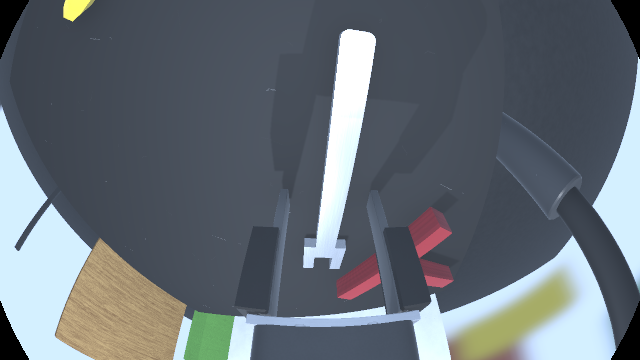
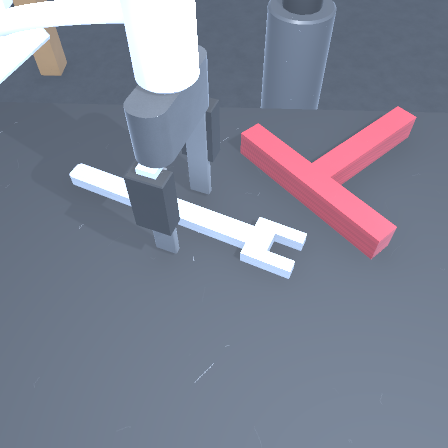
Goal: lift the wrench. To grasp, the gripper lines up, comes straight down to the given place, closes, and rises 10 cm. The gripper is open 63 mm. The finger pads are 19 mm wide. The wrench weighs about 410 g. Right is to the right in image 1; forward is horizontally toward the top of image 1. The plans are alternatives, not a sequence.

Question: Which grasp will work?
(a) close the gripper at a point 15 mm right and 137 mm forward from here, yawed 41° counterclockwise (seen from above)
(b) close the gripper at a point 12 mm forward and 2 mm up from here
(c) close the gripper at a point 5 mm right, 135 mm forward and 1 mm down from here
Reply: (b)

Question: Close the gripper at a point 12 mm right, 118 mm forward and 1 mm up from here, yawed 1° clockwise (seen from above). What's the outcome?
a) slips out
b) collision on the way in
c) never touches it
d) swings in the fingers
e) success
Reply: d

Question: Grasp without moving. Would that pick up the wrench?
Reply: Yes

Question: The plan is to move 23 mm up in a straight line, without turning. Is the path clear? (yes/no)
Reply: yes

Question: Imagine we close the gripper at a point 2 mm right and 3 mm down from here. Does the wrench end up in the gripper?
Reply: Yes

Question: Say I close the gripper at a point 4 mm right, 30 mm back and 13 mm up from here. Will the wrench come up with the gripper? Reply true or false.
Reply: false

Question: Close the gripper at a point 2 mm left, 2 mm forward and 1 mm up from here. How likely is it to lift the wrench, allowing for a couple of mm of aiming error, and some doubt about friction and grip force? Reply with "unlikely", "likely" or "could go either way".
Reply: likely

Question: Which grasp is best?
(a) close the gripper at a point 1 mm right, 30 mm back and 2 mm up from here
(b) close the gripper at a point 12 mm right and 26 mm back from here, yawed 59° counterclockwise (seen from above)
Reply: (a)

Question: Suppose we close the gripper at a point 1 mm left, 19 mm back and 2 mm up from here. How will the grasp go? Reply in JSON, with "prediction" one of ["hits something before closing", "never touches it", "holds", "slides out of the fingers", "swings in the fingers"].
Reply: {"prediction": "holds"}
